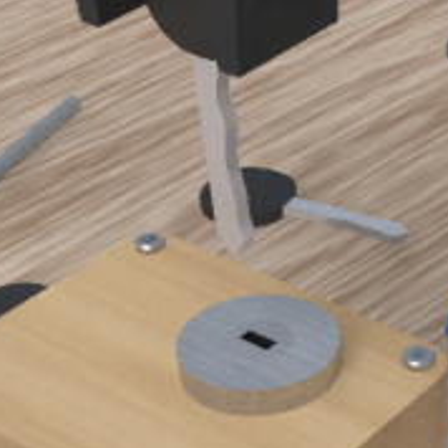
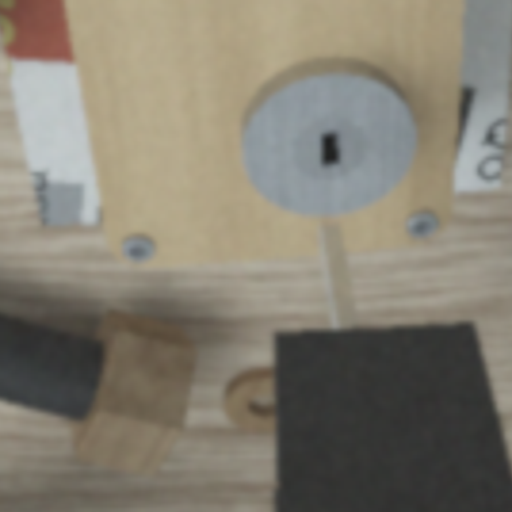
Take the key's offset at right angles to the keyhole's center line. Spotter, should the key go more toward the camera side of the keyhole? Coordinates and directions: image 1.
No

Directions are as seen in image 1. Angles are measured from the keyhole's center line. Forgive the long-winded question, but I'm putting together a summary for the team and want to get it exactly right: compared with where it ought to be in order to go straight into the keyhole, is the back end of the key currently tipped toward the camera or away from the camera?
Away

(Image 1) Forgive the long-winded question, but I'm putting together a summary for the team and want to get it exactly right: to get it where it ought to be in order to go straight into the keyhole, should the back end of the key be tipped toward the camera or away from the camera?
Toward

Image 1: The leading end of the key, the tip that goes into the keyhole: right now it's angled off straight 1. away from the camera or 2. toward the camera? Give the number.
2

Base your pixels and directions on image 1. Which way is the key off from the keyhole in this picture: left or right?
left

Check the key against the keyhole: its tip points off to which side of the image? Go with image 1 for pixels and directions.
Right
